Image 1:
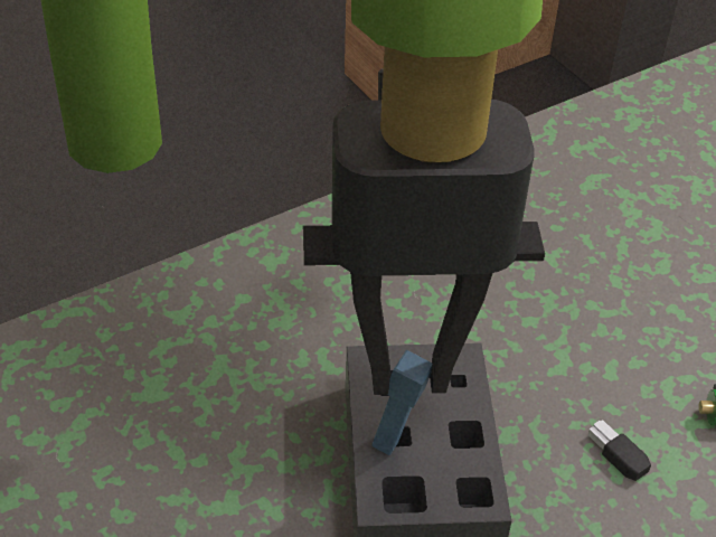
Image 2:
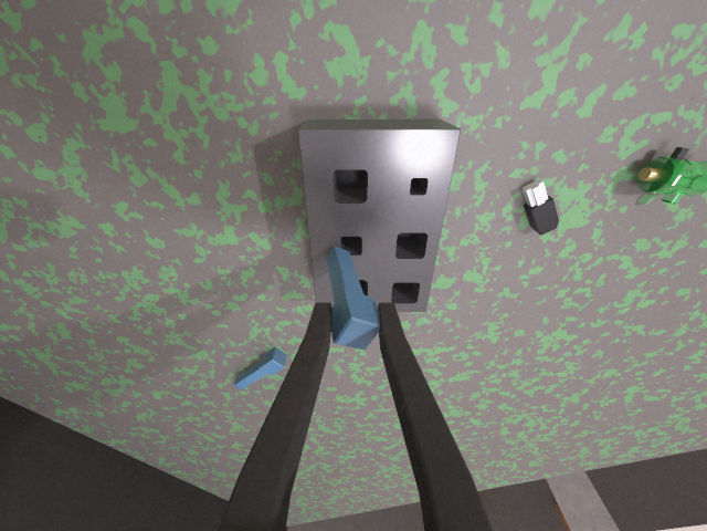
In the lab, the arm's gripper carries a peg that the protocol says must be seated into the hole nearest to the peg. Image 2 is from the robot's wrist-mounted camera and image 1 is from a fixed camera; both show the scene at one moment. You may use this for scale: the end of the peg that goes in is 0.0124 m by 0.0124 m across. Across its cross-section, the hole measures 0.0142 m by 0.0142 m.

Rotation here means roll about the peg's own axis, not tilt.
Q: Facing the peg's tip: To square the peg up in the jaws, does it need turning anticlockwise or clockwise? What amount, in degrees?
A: 29° clockwise

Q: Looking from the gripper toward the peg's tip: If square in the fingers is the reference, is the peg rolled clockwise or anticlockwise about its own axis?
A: clockwise

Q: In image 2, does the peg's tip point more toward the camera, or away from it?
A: away
